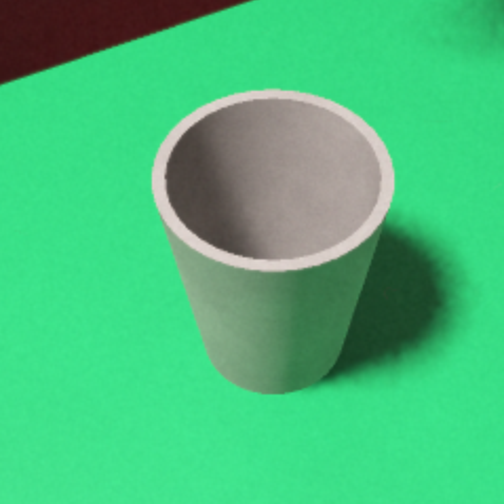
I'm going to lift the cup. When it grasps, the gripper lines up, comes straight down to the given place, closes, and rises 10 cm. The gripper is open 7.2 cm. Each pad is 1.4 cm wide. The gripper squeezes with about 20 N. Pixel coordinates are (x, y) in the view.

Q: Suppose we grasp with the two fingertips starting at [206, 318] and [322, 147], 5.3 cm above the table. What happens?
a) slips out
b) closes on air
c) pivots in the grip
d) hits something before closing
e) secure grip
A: e
